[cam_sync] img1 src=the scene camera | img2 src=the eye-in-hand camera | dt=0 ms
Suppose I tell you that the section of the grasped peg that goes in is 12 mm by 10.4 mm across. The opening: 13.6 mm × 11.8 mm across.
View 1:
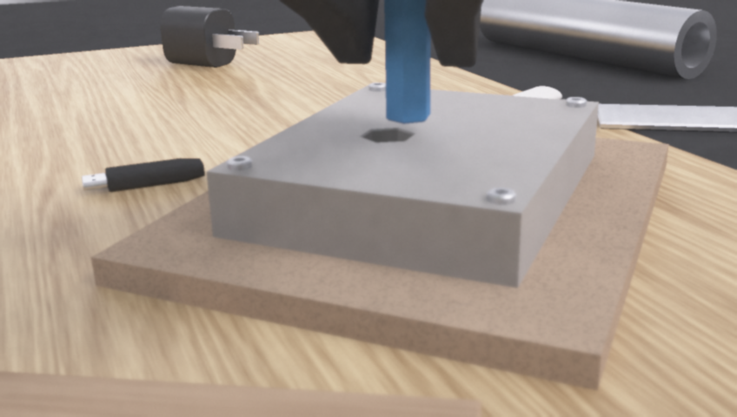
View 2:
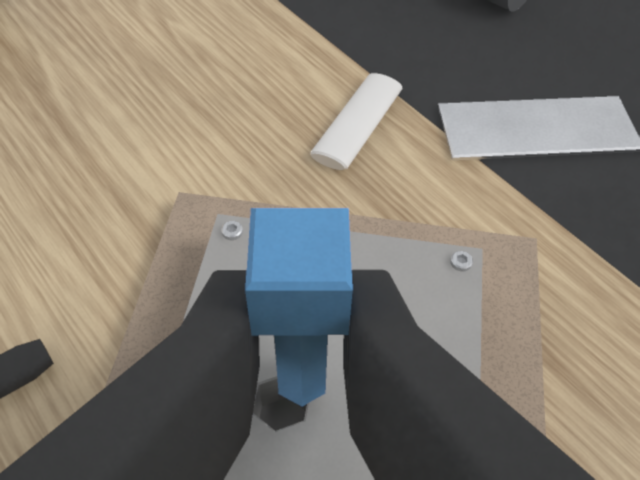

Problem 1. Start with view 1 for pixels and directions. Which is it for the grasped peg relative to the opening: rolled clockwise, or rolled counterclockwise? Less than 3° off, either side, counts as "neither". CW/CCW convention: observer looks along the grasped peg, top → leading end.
Counterclockwise
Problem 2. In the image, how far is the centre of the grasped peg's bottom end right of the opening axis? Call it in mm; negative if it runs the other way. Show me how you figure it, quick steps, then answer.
Leading end at (408, 118), opening at (387, 135)
Gap along the axis ≈ 3.8 mm
Pushed straight in, it lands at (408, 132)
Its miss has a component of 20.9 px right
Scale that way ≈ 3.89 px/mm
Offset = 20.9 / 3.89 = 5.4 mm
Answer: 5.4
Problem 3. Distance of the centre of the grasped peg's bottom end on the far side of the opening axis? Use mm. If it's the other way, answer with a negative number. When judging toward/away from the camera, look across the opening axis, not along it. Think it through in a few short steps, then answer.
View 1: leading end at (408, 118), opening at (387, 135)
View 2: leading end at (302, 382), opening at (281, 401)
Let g be the gap along the axis, d the offset away from view 1's camera, and s the offset to the right in view 1
s ≈ 5.4 mm
In view 1 it looks 4.1 mm out along the axis: 0.96 g + 0.28 d = 4.1
In view 2 it looks 3.7 mm out along the axis: 0.4 g + 0.91 d + 0.1 s = 3.7
Solving: g = 3.7 mm, d = 1.8 mm
Answer: 1.8
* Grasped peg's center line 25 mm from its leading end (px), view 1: (407, 19)
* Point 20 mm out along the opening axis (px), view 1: (386, 57)
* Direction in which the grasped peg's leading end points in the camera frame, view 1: [0.02, 0.93, 0.37]
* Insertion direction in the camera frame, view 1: [0.02, 0.93, 0.37]
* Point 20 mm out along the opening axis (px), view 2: (277, 361)
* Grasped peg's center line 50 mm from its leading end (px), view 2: (299, 251)
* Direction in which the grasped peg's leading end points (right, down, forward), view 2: [-0.01, 0.60, 0.80]
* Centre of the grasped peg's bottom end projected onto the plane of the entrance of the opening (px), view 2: (302, 389)
